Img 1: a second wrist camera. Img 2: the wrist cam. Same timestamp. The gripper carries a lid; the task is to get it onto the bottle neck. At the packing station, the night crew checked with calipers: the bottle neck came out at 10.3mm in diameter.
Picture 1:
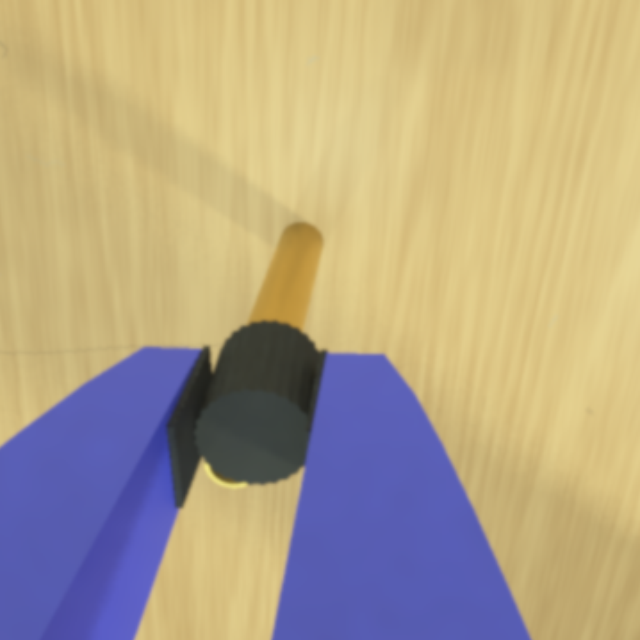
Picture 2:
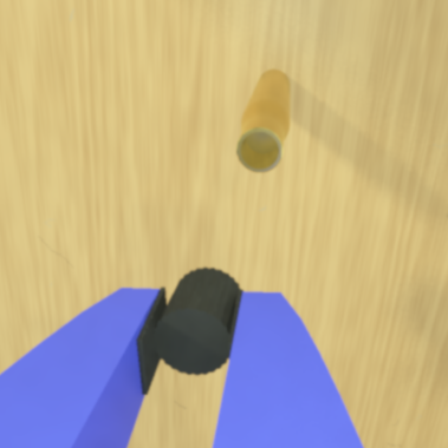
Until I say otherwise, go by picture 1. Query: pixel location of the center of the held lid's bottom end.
[270, 364]
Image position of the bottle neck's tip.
[232, 465]
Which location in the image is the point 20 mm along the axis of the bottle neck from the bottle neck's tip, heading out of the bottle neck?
[205, 551]
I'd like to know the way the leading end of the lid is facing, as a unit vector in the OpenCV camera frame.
[-0.02, -0.43, 0.90]
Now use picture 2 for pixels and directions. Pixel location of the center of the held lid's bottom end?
[209, 297]
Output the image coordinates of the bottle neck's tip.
[259, 150]
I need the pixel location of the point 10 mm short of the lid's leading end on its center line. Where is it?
[199, 323]
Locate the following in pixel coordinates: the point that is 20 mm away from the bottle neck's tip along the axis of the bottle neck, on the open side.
[253, 179]
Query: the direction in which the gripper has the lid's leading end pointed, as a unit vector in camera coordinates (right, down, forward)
[0.05, -0.38, 0.92]
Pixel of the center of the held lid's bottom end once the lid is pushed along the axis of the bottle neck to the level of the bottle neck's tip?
[217, 268]
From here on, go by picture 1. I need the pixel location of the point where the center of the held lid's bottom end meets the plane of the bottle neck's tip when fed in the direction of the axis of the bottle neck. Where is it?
[283, 320]
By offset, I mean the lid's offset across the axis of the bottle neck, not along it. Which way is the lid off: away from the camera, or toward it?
toward
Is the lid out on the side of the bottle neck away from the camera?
No
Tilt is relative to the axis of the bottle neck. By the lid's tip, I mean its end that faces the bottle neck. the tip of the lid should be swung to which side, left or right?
right
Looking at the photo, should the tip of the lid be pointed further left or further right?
It should be pointed further right.
